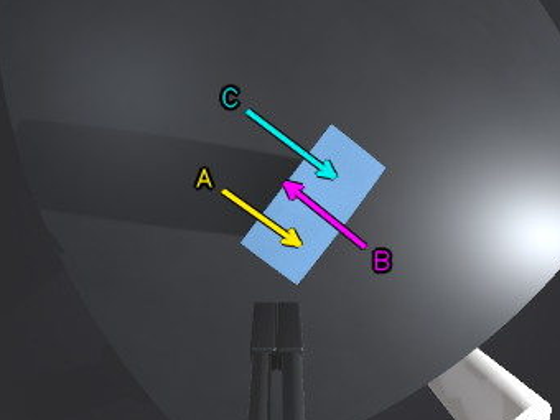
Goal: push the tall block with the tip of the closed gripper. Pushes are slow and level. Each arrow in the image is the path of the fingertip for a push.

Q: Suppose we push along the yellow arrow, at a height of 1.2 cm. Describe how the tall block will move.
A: It slides, and turns counterclockwise by about 60° (seen from above).
